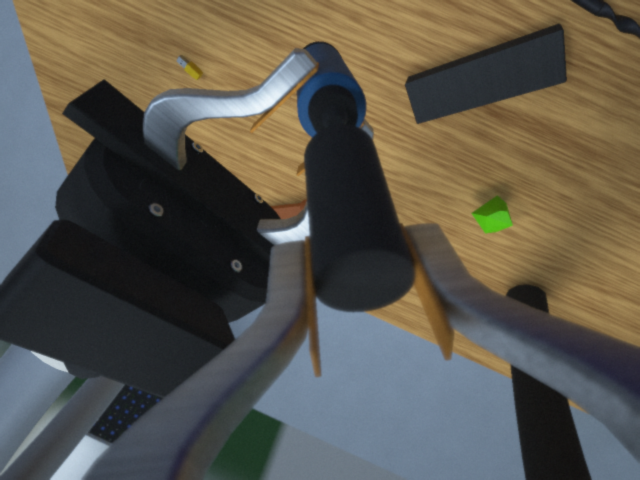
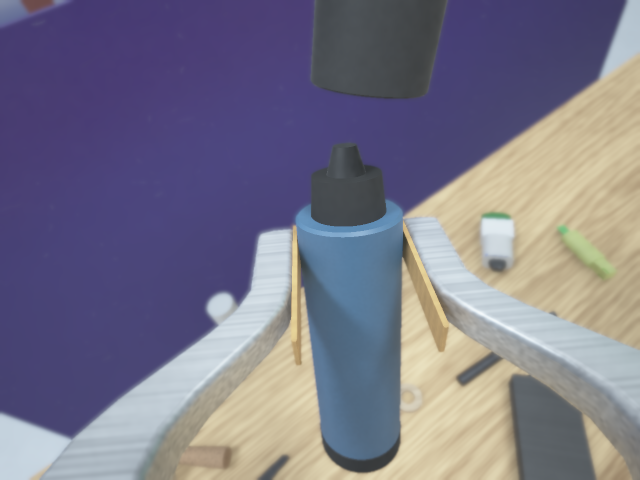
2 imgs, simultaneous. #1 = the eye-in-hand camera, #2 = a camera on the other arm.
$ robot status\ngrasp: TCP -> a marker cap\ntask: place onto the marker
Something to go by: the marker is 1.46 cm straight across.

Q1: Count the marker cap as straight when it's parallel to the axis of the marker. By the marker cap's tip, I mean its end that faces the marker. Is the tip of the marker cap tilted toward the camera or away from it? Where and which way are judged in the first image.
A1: toward

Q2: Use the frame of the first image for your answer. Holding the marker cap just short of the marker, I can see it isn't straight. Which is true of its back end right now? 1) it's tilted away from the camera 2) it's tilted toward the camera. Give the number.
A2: 1

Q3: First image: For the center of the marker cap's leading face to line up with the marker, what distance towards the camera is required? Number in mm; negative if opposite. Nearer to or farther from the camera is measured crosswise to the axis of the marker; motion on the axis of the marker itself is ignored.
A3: +5.1

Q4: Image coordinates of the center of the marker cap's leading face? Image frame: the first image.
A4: (339, 156)

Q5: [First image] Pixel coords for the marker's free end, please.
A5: (336, 123)

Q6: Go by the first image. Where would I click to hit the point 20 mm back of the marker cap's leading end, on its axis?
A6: (349, 208)

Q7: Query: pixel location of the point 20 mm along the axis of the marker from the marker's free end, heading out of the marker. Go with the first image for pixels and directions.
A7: (345, 152)

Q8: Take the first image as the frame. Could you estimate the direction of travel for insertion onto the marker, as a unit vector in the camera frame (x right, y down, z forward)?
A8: [-0.06, -0.58, 0.81]

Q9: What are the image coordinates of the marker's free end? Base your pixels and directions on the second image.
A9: (344, 145)

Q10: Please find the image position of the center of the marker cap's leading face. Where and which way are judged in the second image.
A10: (368, 86)

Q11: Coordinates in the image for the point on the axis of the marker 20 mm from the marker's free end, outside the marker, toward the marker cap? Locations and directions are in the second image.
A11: (337, 15)

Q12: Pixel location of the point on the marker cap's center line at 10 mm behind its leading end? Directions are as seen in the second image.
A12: (378, 13)

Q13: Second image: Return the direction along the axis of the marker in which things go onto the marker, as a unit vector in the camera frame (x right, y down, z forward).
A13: [0.08, 0.90, 0.43]

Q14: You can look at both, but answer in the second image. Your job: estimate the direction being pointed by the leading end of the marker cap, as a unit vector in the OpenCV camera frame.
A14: [-0.07, 0.84, 0.53]

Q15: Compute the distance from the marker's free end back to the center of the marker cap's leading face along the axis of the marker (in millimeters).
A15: 9.5

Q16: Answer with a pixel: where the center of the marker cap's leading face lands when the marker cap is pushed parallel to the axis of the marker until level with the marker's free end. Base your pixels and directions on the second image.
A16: (369, 146)

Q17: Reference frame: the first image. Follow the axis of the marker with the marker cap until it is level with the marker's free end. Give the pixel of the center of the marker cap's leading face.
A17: (336, 143)

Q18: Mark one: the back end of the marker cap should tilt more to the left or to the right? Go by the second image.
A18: left

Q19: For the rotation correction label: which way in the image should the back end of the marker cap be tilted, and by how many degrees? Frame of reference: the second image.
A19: Left, 10°
